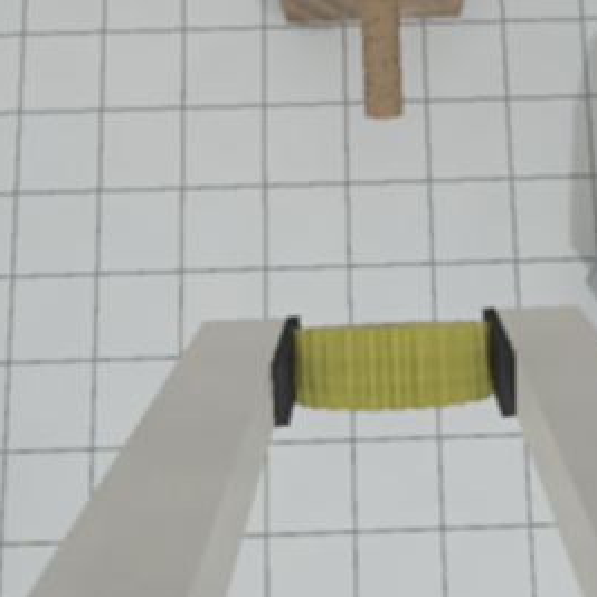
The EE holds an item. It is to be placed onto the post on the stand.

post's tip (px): [384, 115]
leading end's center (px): [391, 324]
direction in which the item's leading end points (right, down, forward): [-0.04, -0.99, 0.16]
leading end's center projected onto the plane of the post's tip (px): [383, 115]
